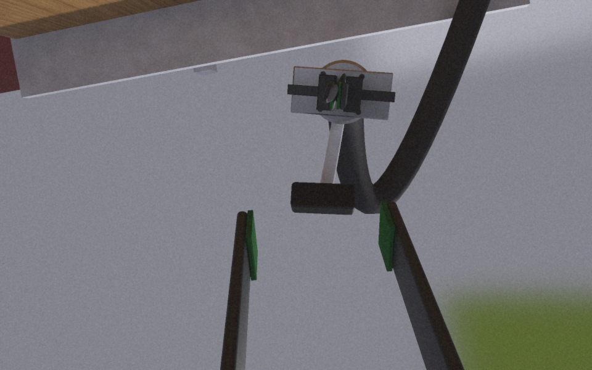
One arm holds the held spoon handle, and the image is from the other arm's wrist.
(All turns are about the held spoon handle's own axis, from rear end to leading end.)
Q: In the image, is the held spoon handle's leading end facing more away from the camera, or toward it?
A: toward
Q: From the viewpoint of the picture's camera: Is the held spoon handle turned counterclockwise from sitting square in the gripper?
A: no
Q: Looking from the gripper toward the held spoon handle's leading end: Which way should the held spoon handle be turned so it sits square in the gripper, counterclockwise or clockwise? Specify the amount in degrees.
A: clockwise, 15 degrees
